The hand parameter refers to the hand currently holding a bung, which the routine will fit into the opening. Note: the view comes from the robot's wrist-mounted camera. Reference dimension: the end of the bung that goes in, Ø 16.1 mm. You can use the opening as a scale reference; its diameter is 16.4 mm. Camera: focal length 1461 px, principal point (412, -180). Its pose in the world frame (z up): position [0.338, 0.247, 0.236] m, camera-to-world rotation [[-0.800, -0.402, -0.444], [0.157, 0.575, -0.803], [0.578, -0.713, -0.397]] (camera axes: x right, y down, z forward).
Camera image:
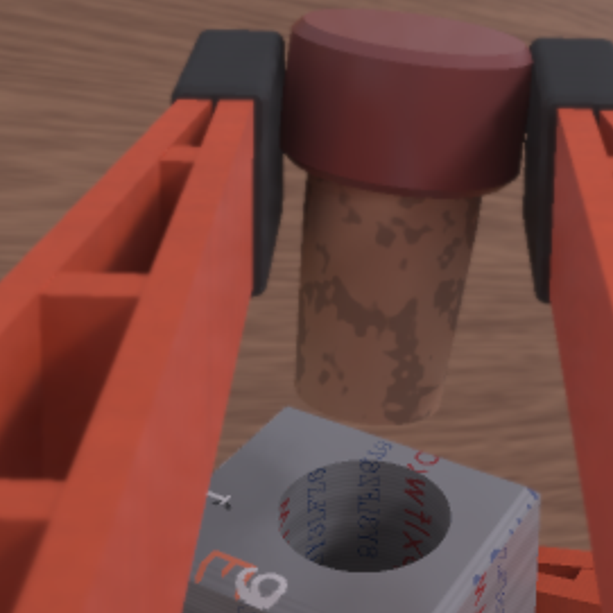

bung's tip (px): (367, 392)
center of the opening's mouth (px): (363, 513)
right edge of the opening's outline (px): (451, 514)
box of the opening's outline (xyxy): [276, 460, 450, 572]
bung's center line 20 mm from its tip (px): (395, 178)
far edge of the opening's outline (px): (365, 460)
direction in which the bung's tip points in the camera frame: [-0.13, 0.99, 0.02]
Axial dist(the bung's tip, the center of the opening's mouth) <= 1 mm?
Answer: no
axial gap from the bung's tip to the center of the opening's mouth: 12.3 mm
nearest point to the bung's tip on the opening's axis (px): (366, 392)
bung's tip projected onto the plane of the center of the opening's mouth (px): (364, 512)
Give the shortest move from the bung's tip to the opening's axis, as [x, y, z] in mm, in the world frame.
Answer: [0.1, 0.0, 0.0]
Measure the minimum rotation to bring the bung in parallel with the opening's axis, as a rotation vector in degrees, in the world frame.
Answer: [-5, 7, 7]
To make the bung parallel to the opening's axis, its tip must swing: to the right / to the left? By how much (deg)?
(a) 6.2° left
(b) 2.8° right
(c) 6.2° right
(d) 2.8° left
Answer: c
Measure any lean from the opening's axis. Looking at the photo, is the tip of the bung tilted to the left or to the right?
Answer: To the left.
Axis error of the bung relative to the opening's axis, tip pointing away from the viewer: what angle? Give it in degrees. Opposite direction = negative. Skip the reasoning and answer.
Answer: -8.8
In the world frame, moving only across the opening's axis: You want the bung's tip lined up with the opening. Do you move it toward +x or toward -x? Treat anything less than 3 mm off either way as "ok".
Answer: ok
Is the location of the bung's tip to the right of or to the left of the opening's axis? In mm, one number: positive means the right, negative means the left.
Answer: 0.1
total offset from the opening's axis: 0.1 mm
